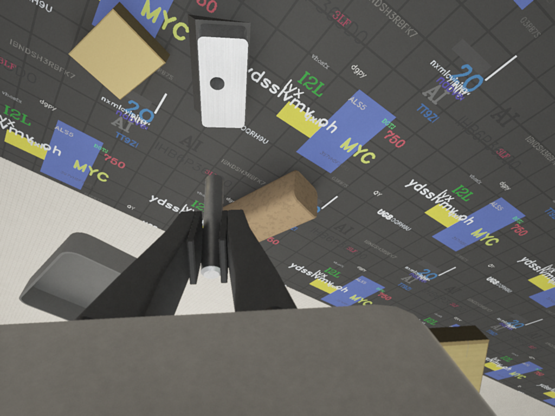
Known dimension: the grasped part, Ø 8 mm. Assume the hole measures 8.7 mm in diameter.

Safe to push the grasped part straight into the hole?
Yes. It's lined up and straight, so push it straight in.
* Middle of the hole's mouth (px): [217, 83]
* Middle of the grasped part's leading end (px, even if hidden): [214, 178]
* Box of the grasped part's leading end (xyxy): [208, 174, 220, 183]
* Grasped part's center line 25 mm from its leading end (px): [213, 221]
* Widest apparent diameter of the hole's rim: 15 px
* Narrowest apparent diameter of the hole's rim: 13 px
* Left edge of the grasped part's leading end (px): [208, 178]
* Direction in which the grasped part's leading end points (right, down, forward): [-0.08, -0.75, 0.66]
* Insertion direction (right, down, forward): [-0.08, -0.75, 0.66]
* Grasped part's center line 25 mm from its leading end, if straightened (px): [213, 221]
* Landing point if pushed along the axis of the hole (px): [217, 83]
